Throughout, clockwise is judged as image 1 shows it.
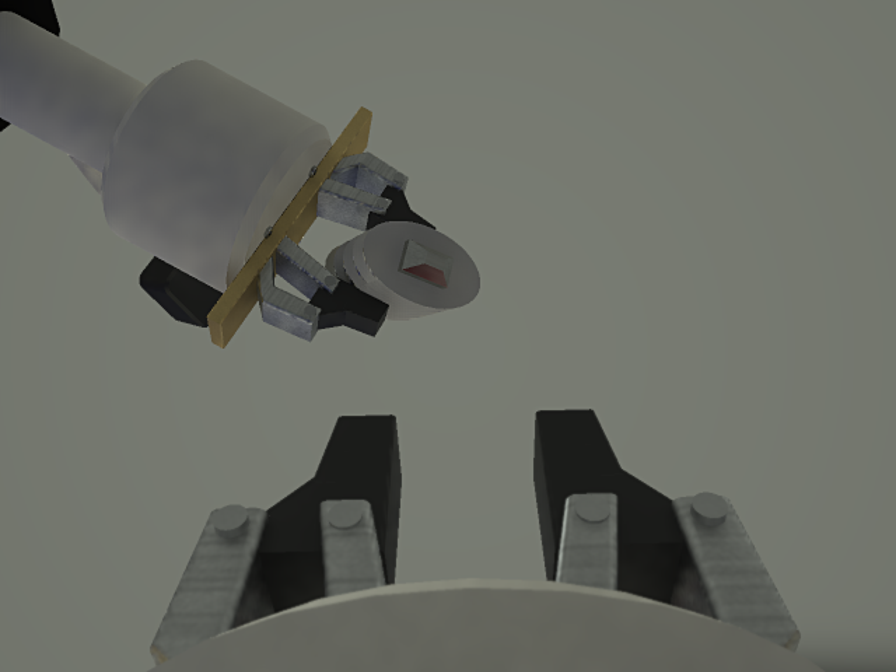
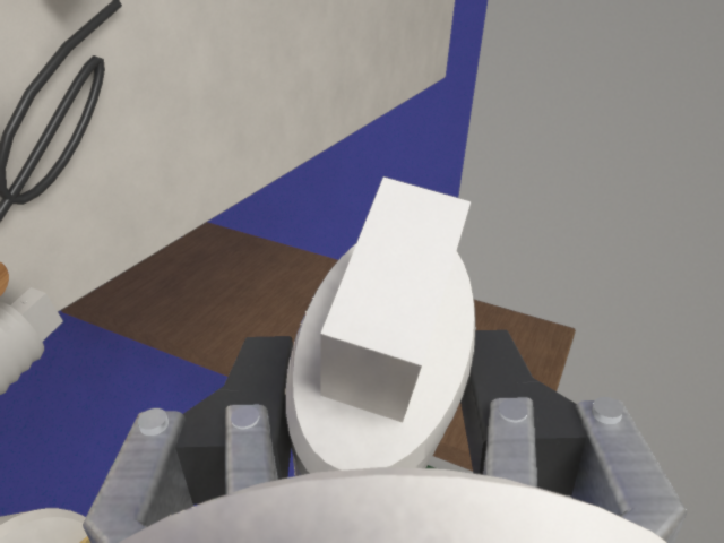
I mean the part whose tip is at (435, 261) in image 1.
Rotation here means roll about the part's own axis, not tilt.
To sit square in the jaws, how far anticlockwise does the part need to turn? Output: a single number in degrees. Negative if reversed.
-19
